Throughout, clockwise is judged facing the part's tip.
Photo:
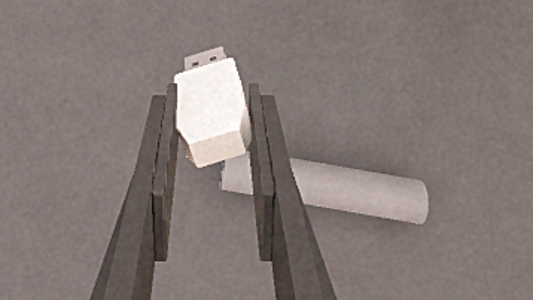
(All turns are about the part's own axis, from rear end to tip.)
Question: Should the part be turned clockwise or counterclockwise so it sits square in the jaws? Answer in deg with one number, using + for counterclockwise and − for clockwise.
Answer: 16
